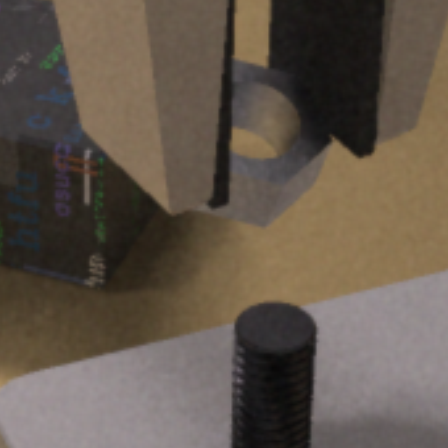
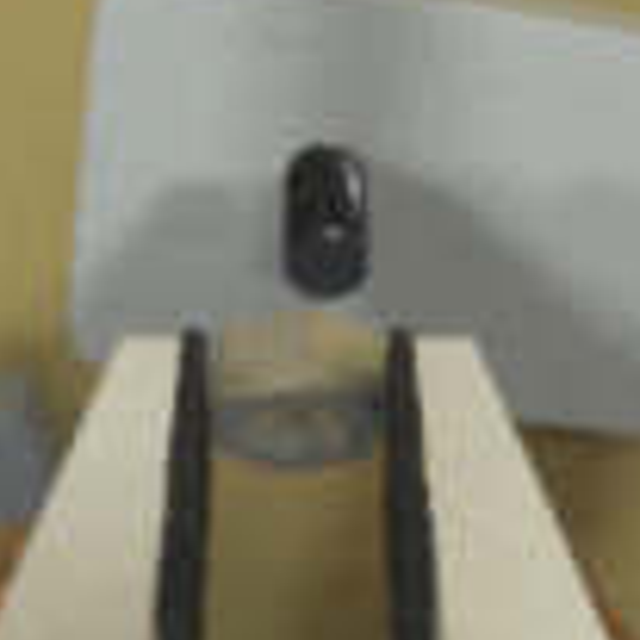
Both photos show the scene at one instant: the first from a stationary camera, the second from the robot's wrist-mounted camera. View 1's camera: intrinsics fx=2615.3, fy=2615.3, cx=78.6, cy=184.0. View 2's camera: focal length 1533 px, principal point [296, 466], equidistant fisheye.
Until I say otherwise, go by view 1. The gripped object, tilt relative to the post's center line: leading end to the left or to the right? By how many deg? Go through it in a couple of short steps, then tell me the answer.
Leading end at [235, 165]
10 mm back along its center line: [261, 97]
If it were straight, that would be at [238, 72]
The difference has a component of 24.4 px to the right
At about 11.35 px/mm, that's 24.4 / 11.35 = 2.1 mm
Its tail end leans asin(2.1 / 10) = 12° that way, so its leading end points to the left
Answer: Left, 12 degrees
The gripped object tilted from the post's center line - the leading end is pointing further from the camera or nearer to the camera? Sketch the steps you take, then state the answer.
If it were straight, the gripped object would be seen about 56° from end-on
It's seen about 39° from end-on
Its tail end leans 56 - 39 = 17° nearer to the camera, so its leading end points further from the camera
Answer: Further
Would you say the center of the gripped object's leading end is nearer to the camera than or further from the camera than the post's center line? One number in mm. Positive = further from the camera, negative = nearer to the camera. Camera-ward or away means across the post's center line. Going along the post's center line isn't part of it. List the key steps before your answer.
View 1: leading end at [235, 165], post at [275, 324]
View 2: leading end at [296, 354], post at [327, 266]
Let g be the gap along the axis, d the offset away from view 1's camera, and s the offset to the right in view 1
s ≈ -4.2 mm
In view 1 it looks 14.3 mm out along the axis: 0.79 g + 0.61 d + 0.01 s = 14.3
In view 2 it looks 6.8 mm out along the axis: 0.57 g - 0.66 d + 0.48 s = 6.8
Solving: g = 17.1 mm, d = 1.4 mm
Answer: 1.4
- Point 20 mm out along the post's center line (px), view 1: [283, 148]
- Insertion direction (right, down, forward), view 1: [0.01, 0.82, 0.57]
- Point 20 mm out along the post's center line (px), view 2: [330, 414]
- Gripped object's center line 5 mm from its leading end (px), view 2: [297, 411]
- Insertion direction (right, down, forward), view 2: [0.00, -0.68, 0.74]
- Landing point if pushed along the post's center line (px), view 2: [296, 233]
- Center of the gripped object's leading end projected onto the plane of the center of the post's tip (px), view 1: [230, 313]
